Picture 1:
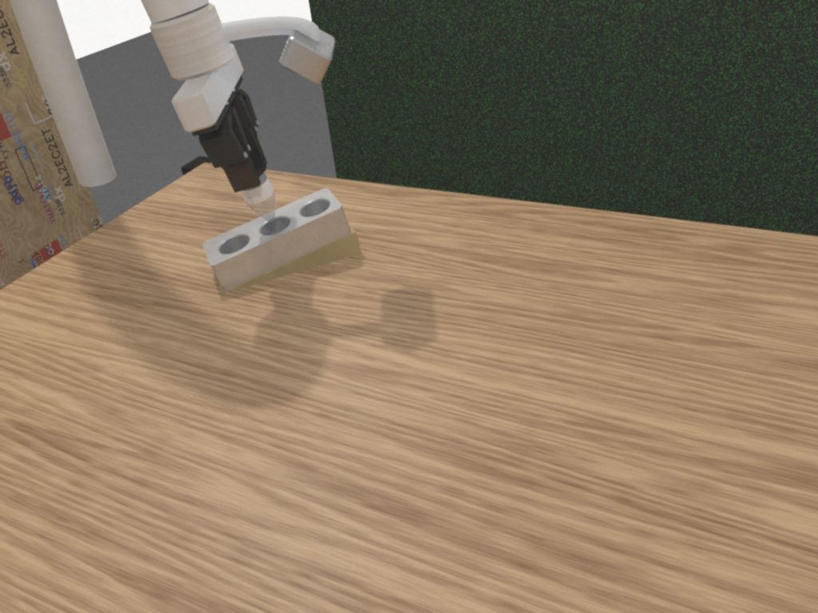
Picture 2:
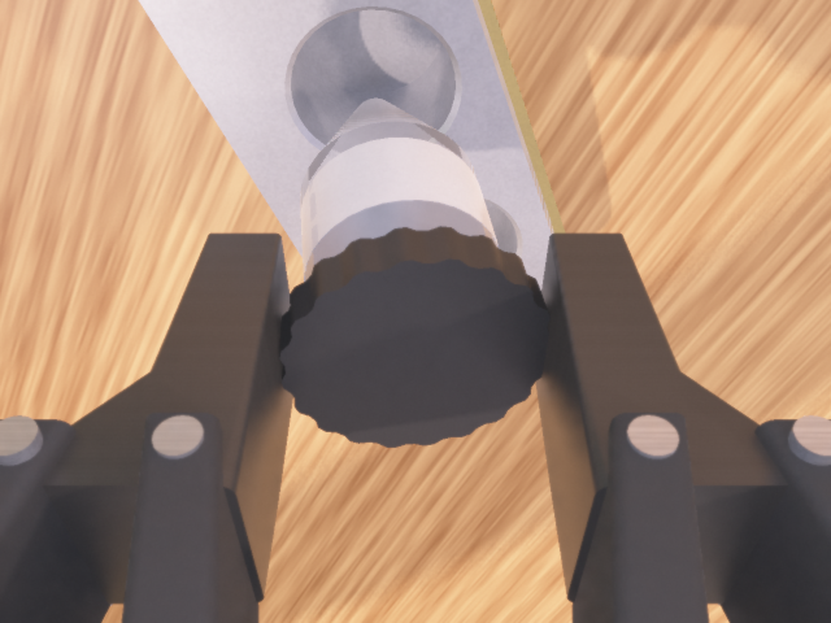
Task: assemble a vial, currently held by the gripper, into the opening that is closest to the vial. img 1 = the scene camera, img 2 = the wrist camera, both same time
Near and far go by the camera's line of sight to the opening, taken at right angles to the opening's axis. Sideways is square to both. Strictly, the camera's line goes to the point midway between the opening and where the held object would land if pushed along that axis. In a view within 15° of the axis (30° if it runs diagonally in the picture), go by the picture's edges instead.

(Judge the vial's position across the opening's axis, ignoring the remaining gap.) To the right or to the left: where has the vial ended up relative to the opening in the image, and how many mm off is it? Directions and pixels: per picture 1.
To the left, 0.8 mm
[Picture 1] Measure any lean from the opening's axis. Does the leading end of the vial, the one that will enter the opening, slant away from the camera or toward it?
away
